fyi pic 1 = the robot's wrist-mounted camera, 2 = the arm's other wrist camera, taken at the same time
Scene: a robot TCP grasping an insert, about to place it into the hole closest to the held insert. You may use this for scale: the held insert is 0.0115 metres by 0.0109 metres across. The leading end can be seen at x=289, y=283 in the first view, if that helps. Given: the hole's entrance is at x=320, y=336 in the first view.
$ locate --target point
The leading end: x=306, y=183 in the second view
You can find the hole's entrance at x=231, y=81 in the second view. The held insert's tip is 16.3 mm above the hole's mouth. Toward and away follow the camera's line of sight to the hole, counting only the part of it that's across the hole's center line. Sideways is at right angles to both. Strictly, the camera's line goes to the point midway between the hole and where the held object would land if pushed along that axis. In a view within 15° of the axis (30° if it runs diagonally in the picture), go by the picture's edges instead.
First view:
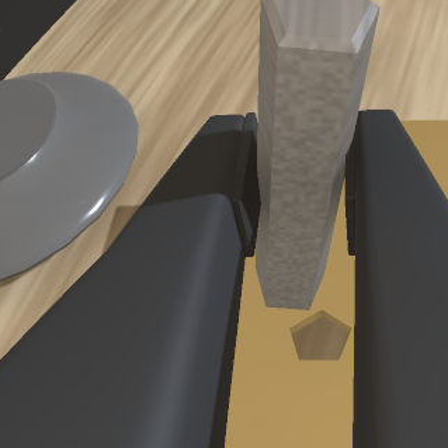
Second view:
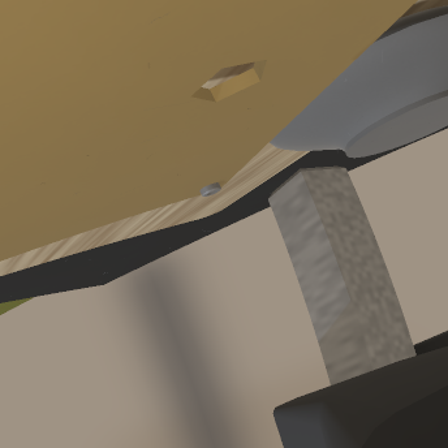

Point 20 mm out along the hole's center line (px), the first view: x=311, y=271
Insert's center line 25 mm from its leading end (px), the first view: x=297, y=205
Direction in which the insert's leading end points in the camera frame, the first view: [-0.09, 0.47, 0.88]
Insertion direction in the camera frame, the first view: [0.07, 0.64, 0.77]
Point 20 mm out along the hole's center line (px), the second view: x=295, y=215
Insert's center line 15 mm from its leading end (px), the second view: x=346, y=286
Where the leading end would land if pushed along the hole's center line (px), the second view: x=254, y=77
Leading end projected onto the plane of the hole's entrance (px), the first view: x=298, y=335

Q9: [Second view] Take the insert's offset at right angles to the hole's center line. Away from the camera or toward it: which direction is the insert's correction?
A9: Toward the camera.

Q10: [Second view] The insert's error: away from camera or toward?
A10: Away from the camera.

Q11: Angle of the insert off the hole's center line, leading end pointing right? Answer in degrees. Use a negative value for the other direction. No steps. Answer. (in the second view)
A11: 1

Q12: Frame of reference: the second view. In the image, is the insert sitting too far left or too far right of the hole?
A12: Right

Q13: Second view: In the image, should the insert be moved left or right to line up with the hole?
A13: Left

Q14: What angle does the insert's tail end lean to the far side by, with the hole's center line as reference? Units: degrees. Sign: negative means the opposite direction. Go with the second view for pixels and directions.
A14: -15

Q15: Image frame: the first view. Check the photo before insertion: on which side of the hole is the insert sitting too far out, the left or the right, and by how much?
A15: The left, 4 mm

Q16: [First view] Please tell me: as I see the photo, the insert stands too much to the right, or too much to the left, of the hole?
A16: Too much to the left
